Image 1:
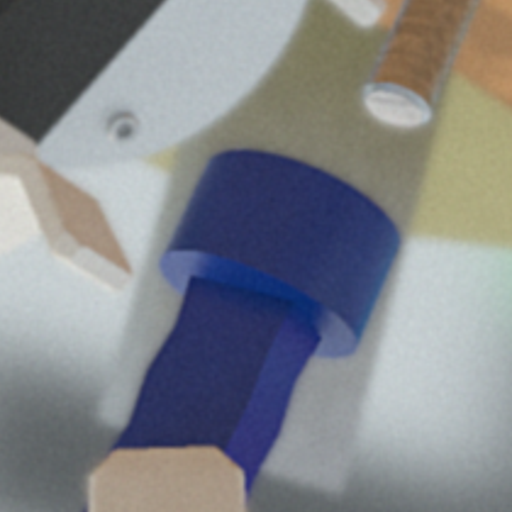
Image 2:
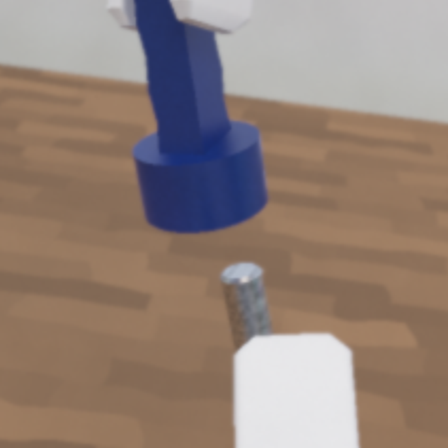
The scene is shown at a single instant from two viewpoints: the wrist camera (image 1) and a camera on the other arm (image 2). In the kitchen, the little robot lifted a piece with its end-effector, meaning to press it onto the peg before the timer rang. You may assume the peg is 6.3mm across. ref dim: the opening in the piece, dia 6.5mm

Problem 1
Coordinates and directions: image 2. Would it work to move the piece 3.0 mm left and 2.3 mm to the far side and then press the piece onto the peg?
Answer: Not yet. That move goes the wrong way. Swing the piece's back end 2° left and 3° to the far side, pivoting on its leading end. Shift the piece 3.0 mm right and 2.3 mm to the far side. Then push it straight on.
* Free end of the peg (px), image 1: (393, 110)
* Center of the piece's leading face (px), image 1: (302, 203)
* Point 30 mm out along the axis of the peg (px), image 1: (259, 412)
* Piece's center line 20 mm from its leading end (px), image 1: (206, 416)
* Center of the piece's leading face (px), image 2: (206, 207)
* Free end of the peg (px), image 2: (240, 270)
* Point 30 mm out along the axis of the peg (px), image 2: (202, 74)
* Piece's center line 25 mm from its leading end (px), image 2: (178, 33)
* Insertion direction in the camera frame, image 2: [0.17, 0.92, 0.34]
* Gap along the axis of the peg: 11.7 mm
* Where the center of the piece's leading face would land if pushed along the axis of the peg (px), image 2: (221, 281)
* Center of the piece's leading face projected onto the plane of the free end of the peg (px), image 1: (352, 94)

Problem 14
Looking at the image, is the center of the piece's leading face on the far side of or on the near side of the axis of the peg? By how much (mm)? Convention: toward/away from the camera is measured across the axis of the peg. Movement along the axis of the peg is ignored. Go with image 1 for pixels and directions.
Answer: Far side, 0.2 mm

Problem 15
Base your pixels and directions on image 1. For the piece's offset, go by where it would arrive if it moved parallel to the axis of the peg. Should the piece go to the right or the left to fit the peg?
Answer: It should go to the right.
